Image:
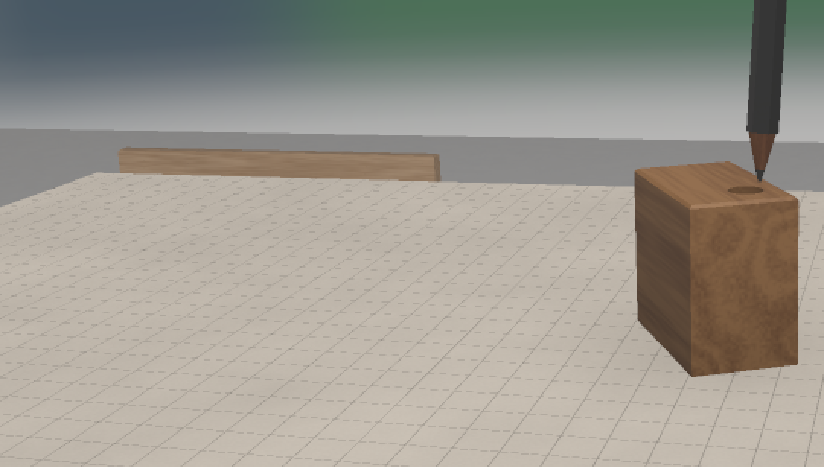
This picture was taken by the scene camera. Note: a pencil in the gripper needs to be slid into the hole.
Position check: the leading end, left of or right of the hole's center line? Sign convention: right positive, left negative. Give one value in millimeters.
3.6
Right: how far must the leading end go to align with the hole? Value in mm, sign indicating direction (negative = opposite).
-3.6
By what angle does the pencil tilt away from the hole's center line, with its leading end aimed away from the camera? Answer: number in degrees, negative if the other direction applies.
-4.4
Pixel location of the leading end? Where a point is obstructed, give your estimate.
[759, 181]
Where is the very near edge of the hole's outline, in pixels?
[745, 194]
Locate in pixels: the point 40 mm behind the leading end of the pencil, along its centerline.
[768, 27]
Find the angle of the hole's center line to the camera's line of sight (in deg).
77.1°
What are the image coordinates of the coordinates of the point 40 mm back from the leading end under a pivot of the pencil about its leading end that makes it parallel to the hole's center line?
[759, 27]
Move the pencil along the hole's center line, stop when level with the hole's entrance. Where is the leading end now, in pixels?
[759, 194]
